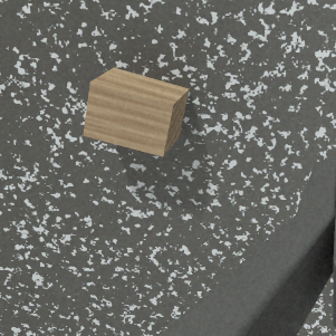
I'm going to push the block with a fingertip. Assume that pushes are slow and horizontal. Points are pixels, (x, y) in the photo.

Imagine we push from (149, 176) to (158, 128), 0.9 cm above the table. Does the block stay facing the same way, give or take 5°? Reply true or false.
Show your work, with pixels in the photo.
In the photo, it goes mostly up.
The center of mass is at (138, 111).
The push's line passes right of the center of mass.
Pushing up, right of the center of mass, turns it counterclockwise.
Answer: false
